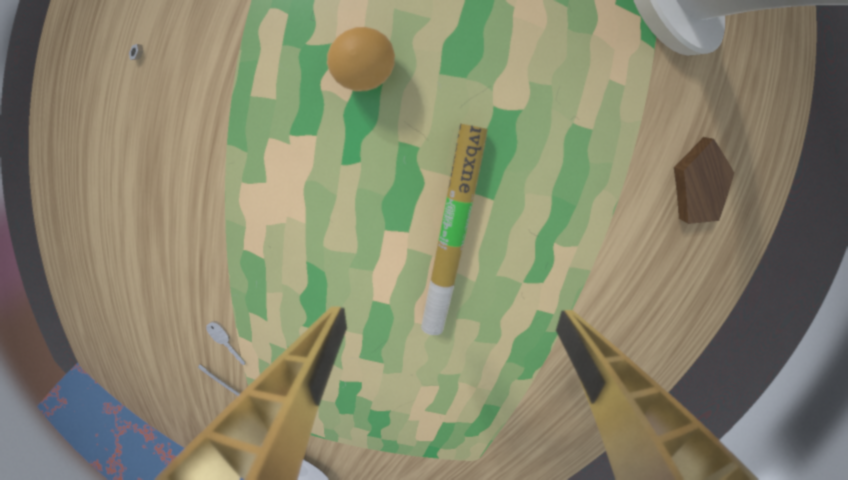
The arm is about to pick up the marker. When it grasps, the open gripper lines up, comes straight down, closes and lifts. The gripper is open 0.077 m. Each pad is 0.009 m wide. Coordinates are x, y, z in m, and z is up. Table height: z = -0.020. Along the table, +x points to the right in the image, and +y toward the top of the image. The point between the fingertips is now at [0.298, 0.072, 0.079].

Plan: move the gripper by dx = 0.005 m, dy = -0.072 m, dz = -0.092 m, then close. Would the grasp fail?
No
